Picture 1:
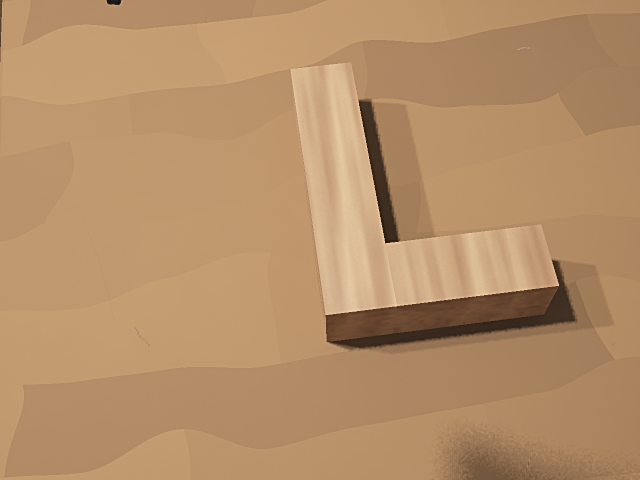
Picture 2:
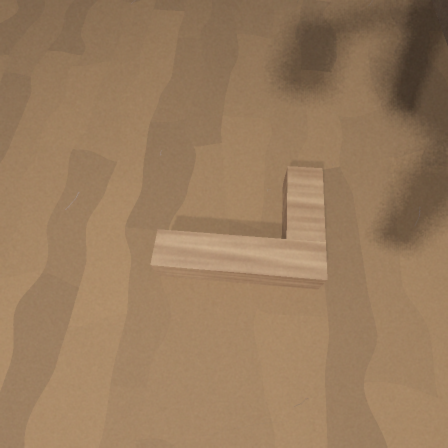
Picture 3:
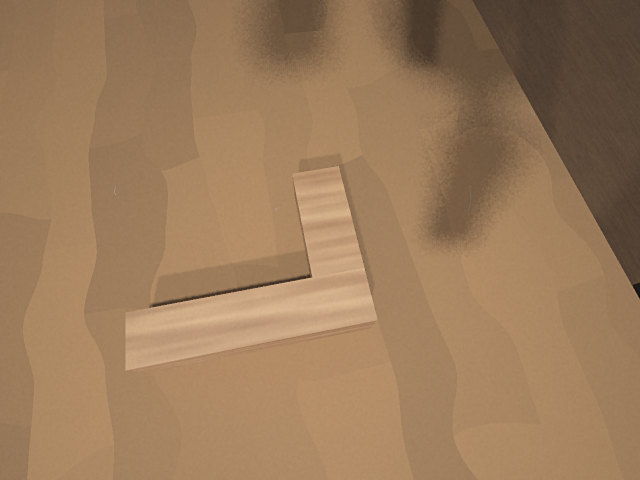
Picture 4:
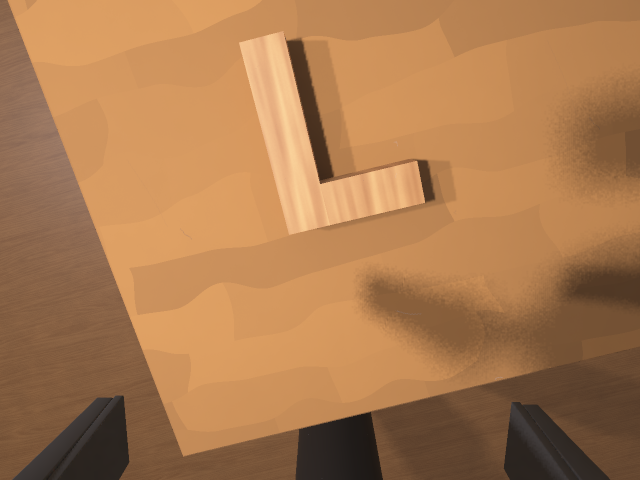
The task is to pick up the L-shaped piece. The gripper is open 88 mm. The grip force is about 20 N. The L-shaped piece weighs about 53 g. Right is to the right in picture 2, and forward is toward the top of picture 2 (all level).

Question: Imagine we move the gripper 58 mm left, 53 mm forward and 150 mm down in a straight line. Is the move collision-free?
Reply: Yes
